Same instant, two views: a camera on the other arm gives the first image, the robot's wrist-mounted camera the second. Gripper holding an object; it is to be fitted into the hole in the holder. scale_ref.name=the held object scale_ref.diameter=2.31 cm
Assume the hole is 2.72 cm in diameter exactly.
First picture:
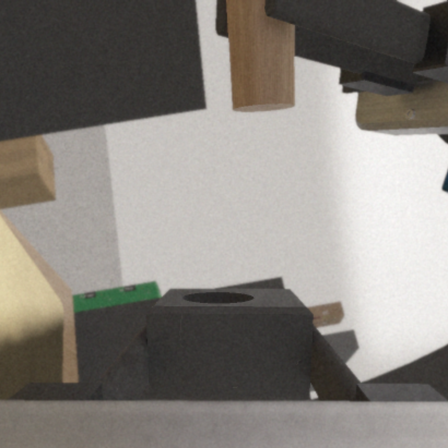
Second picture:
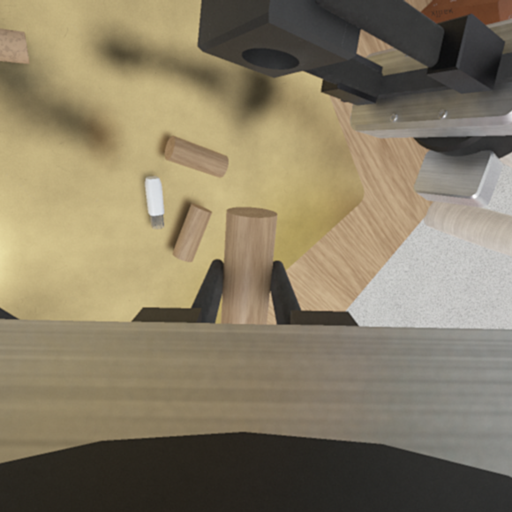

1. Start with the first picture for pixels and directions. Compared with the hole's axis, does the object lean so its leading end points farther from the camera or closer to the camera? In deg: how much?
7° farther

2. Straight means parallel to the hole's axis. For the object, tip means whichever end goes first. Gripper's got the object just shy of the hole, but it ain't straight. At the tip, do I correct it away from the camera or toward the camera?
Toward

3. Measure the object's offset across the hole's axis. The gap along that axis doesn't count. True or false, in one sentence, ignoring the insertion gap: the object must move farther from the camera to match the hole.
False, it must not move farther from the camera.

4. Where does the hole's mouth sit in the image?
(218, 297)

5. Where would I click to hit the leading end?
(263, 108)

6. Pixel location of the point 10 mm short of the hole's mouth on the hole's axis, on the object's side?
(218, 271)

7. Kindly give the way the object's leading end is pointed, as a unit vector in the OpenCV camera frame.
[0.06, 0.94, 0.34]

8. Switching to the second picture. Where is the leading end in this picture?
(252, 212)

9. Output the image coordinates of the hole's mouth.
(270, 59)

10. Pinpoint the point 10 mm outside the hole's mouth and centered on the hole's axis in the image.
(267, 82)

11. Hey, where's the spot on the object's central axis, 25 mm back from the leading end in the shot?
(248, 264)

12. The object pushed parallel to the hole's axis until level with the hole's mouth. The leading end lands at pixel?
(274, 43)

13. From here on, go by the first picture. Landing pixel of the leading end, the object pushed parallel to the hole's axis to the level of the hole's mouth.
(259, 293)

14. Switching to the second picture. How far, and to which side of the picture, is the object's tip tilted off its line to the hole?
3° to the left

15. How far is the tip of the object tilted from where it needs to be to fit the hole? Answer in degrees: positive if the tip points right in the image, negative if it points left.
-3°
